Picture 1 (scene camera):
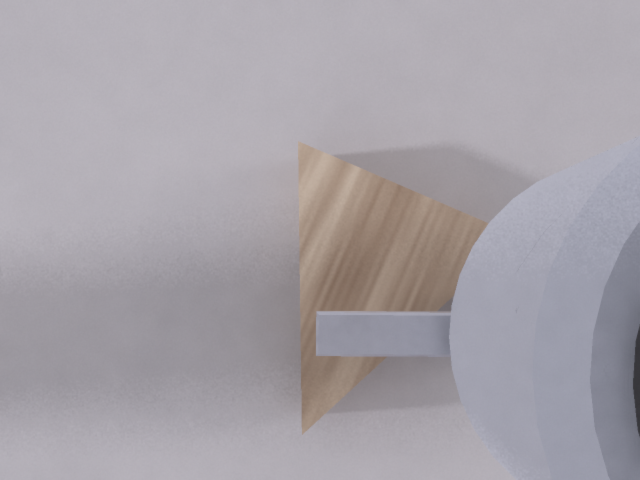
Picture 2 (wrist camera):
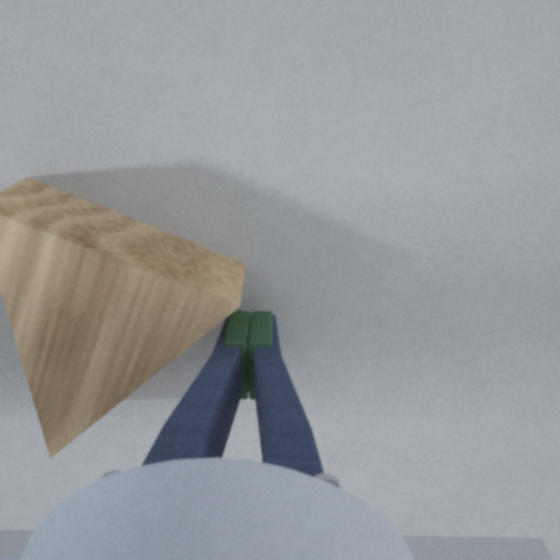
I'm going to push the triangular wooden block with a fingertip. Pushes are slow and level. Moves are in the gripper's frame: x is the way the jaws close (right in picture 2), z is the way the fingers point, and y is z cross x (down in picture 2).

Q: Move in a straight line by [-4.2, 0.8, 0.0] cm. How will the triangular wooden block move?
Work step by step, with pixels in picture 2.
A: The push goes from [251, 338] to [123, 357].
In picture 2, it goes mostly left.
The center of mass is at [105, 310]. Projected to the push's height, it's at [112, 299].
The push's line passes below the center of mass.
Pushing left, below the center of mass, turns it clockwise.
Answer: It slides, and turns clockwise by about 15° (seen from above).
